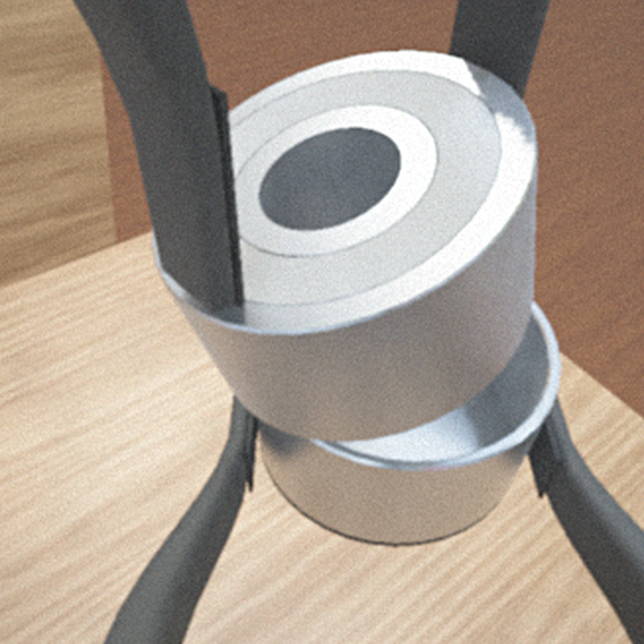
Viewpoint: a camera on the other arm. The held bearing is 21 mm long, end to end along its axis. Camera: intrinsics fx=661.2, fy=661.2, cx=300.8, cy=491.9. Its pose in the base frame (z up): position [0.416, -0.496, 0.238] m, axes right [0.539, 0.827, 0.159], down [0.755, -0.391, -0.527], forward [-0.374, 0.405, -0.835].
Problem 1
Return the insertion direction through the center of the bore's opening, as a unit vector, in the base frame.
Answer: [0.08, 0.13, -0.99]
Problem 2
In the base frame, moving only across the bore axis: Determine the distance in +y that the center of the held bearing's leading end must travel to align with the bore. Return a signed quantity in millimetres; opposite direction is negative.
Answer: +9
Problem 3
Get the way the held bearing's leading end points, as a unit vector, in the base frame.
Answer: [0.17, 0.40, -0.90]
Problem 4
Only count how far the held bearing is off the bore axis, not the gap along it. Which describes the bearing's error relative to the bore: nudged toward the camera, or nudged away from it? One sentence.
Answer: It's nudged toward the camera.
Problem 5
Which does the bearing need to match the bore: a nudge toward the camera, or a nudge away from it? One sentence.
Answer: It needs a nudge away from the camera.
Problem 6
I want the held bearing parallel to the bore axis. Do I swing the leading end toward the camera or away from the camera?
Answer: toward
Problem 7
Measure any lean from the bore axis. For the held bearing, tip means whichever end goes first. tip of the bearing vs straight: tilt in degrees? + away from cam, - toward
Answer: +7°
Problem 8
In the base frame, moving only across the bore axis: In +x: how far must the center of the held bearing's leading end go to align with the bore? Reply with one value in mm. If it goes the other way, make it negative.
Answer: +1
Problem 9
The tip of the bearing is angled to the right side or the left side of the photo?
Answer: It is angled to the right side.
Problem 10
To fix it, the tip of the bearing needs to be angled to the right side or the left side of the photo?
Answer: It needs to be angled to the left side.
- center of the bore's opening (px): [405, 341]
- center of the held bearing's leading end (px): [365, 305]
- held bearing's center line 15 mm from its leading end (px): [341, 220]
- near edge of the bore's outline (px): [390, 456]
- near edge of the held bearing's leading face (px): [346, 441]
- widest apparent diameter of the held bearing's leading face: 324 px
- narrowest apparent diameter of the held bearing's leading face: 235 px
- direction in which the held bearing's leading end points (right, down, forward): [0.28, 0.45, 0.85]
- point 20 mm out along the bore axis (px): [426, 233]
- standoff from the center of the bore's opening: 11 mm
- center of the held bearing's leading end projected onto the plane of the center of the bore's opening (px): [359, 361]
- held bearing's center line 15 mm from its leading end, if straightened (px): [376, 211]
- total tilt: 17°
